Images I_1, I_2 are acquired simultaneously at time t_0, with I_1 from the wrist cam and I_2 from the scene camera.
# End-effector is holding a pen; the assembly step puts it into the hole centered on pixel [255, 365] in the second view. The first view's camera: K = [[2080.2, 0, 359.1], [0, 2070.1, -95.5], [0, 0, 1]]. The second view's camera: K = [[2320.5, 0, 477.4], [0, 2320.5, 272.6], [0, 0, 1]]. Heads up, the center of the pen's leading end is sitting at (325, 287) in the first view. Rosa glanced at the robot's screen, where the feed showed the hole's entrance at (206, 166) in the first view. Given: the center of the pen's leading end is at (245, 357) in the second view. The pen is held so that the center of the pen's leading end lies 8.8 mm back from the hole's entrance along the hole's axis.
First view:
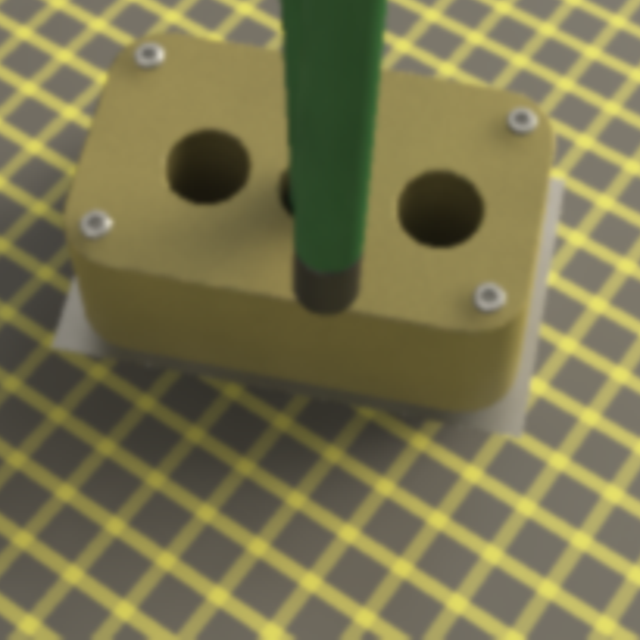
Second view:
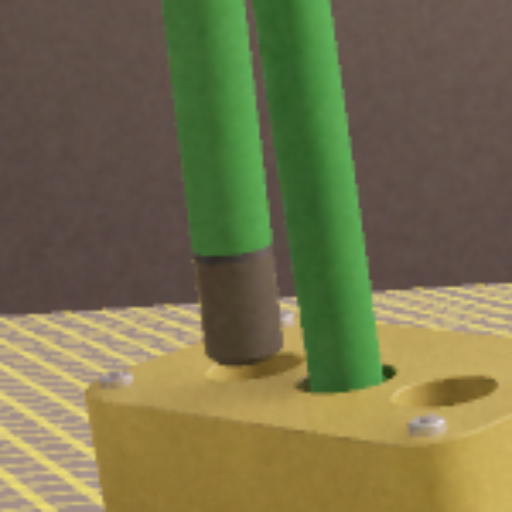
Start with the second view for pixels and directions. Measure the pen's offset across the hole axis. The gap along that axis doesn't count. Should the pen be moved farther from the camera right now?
Yes
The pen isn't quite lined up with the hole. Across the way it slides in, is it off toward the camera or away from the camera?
toward
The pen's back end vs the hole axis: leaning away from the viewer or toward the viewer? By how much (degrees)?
1.5 deg toward
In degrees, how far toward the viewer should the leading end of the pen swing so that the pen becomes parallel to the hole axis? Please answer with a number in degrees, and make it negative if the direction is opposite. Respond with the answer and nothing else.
1.5
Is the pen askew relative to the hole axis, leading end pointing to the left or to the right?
left
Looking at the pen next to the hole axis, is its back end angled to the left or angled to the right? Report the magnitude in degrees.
2.0 deg right
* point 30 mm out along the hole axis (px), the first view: (193, 53)
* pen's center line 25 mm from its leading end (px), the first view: (331, 196)
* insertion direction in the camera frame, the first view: [0.00, 0.60, 0.80]
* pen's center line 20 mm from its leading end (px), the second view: (225, 190)
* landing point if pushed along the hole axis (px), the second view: (256, 429)
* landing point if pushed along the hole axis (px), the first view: (326, 316)
